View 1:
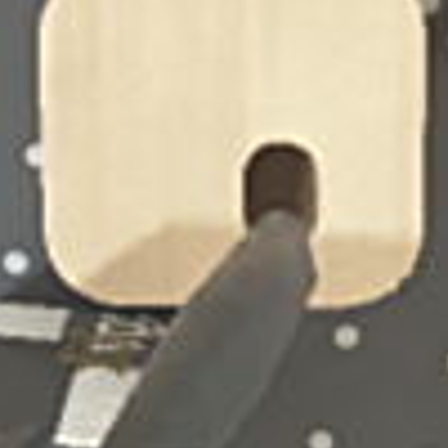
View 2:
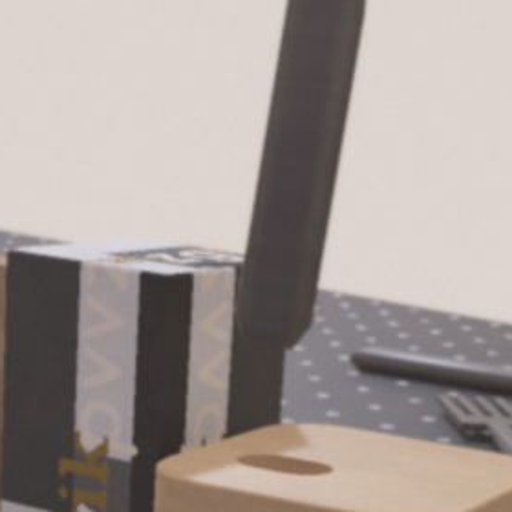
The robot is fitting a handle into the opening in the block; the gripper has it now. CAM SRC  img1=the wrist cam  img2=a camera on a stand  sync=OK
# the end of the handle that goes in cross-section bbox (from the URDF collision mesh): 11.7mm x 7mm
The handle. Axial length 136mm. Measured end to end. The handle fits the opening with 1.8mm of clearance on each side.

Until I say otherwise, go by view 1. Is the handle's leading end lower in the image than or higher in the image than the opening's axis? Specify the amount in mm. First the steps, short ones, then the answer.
Leading end at (288, 251), opening at (280, 195)
Gap along the axis ≈ 17.2 mm
Pushed straight in, it lands at (280, 224)
Its miss has a component of 29.0 px down in the image
Scale that way ≈ 7.17 px/mm
Offset = 29.0 / 7.17 = 4.0 mm
So: 4.0 mm lower
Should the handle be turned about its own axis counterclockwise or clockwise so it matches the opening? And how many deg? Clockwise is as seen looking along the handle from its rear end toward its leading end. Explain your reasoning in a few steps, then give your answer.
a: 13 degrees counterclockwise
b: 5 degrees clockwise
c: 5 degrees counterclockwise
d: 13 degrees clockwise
Across its leading end, its midline runs from (281, 224) to (294, 278)
Matched to the opening, that would run from (288, 224) to (288, 278)
So it's rolled about 13° counterclockwise
So: d
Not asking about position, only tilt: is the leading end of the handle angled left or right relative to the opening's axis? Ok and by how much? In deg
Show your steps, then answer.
Leading end at (288, 251)
50 mm back along its center line: (215, 359)
If it were straight, that would be at (322, 372)
The difference has a component of 106.8 px left
At about 11.25 px/mm, that's 106.8 / 11.25 = 9.5 mm
Its rear end leans asin(9.5 / 50) = 11° that way, so its leading end points right
So: 11 degrees right
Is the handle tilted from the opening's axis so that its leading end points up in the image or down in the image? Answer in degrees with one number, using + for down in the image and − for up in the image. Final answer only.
1
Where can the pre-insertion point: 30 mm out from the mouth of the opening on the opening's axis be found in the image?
(294, 241)
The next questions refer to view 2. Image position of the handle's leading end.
(268, 346)
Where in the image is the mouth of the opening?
(284, 464)
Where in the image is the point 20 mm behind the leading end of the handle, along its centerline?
(291, 210)
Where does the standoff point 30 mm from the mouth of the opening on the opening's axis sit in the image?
(298, 262)
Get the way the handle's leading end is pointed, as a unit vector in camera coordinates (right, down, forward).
[-0.17, 0.97, 0.15]
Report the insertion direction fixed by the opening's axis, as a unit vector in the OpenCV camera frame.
[-0.07, 0.95, 0.31]
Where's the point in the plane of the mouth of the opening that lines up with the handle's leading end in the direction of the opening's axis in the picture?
(260, 460)
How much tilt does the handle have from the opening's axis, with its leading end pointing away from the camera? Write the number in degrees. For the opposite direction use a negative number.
-9
